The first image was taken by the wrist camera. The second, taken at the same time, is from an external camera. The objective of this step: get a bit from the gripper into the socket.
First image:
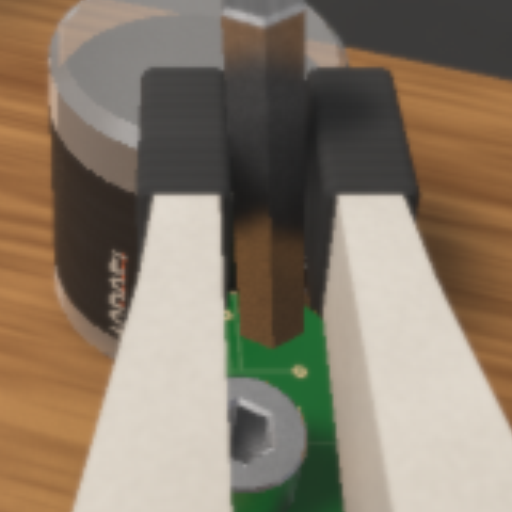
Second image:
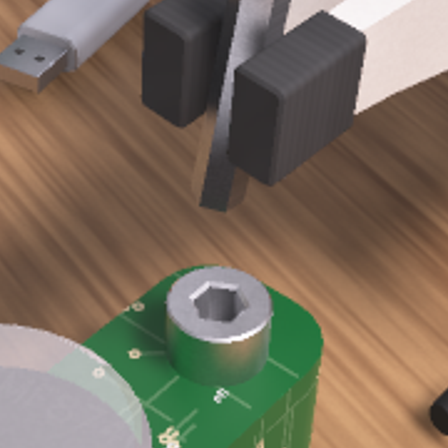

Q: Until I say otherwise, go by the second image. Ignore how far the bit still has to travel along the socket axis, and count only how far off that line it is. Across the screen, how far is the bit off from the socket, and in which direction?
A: 1.1 mm to the left

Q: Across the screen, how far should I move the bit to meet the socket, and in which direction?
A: 1.1 mm to the right

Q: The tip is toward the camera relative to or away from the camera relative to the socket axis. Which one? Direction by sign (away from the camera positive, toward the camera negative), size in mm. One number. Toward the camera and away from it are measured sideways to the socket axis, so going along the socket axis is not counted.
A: 0.5

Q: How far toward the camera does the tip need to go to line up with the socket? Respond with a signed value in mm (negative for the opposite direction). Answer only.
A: 0.5

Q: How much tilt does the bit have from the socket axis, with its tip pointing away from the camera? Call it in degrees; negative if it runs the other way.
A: 4

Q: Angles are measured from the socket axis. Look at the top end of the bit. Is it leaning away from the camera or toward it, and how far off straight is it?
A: Toward the camera, 4 degrees

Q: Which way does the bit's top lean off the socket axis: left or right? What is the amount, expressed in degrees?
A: 7° right

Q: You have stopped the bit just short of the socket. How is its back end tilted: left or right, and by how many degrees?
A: Right, 7°
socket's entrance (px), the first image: (241, 430)
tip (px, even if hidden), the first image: (271, 322)
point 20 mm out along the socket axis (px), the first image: (260, 325)
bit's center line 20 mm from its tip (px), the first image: (267, 192)
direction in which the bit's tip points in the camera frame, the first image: [0.07, 0.71, 0.70]
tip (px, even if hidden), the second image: (216, 195)
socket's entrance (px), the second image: (219, 301)
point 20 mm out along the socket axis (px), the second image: (224, 199)
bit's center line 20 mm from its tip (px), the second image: (240, 87)
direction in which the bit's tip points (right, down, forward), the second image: [-0.13, 0.67, 0.73]
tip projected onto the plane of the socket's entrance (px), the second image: (211, 298)
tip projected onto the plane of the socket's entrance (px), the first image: (251, 427)
